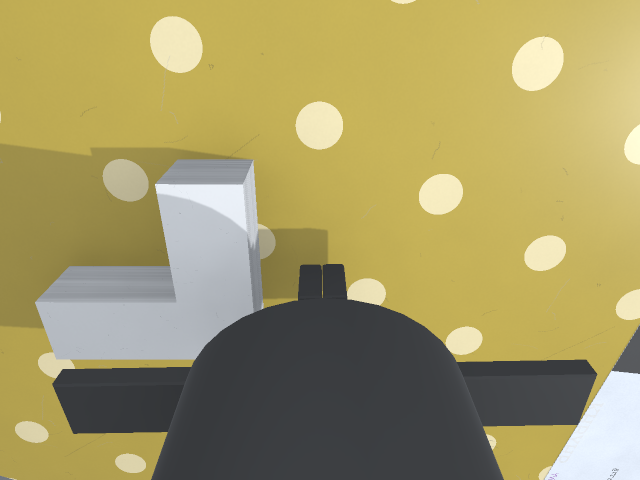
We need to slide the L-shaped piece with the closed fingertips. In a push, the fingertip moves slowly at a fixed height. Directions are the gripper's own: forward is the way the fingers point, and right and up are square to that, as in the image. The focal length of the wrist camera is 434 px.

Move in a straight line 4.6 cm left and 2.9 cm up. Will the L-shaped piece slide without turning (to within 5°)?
No
